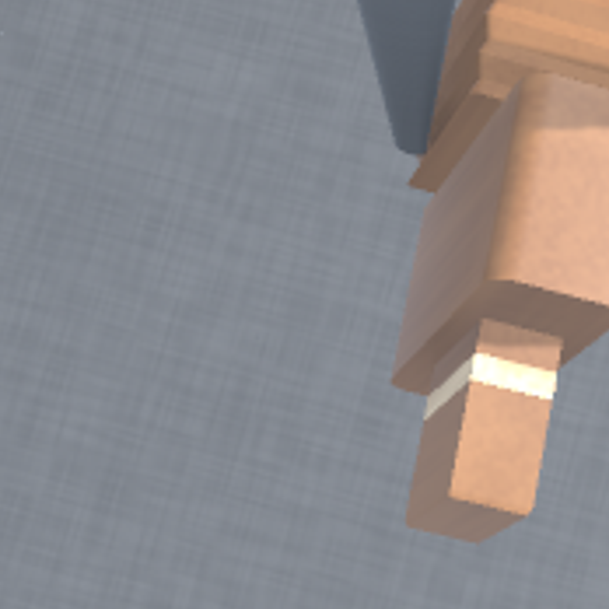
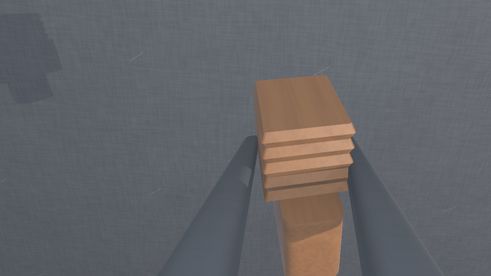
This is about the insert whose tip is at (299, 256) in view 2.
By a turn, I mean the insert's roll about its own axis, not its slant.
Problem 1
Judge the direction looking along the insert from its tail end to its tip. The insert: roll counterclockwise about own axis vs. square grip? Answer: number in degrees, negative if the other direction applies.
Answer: 10
